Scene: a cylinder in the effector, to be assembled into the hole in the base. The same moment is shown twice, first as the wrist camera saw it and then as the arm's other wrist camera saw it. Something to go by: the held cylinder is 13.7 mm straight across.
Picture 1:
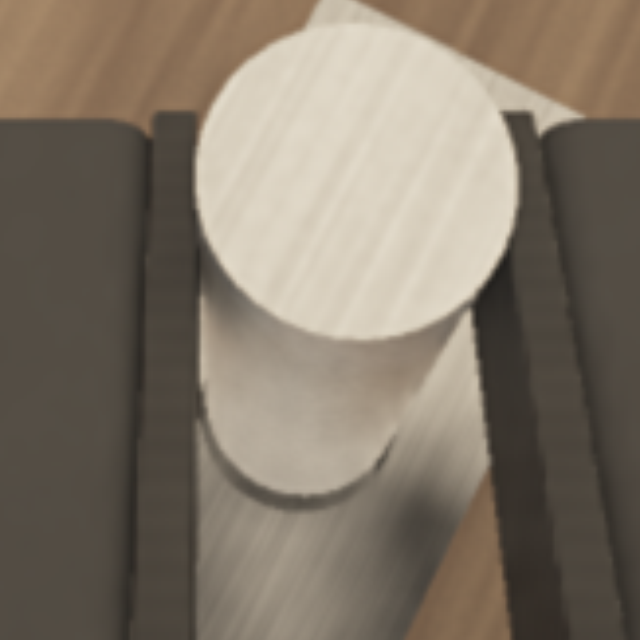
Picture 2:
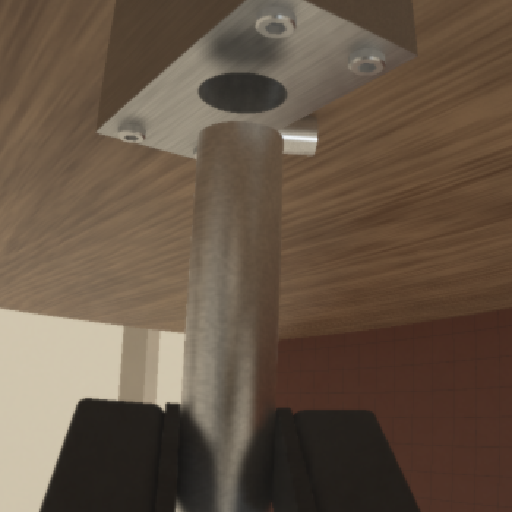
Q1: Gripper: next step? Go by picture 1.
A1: It's lined up and straight, so slide it straight in.
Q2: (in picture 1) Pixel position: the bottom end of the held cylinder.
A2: (302, 394)
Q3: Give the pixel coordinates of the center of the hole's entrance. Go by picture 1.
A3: (298, 408)
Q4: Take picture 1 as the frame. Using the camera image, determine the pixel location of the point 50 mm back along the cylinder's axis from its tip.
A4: (342, 232)
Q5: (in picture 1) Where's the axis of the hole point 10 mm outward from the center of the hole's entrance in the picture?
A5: (303, 388)
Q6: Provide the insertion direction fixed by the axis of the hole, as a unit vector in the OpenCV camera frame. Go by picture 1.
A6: [0.00, 0.37, 0.93]
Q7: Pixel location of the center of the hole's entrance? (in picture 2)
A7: (242, 94)
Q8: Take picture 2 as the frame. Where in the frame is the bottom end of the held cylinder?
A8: (240, 139)
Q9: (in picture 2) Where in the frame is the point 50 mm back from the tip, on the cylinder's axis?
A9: (225, 461)
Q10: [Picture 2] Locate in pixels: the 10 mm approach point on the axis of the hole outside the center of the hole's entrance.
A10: (240, 149)
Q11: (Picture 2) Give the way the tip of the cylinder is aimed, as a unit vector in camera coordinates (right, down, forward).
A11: [0.05, -0.94, 0.34]
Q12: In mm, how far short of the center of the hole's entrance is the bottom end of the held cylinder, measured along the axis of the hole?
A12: 8.3 mm
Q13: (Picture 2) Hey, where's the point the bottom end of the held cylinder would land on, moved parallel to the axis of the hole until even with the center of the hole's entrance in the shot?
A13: (242, 93)
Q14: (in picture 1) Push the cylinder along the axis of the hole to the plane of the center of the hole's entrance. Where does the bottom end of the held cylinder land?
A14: (298, 410)
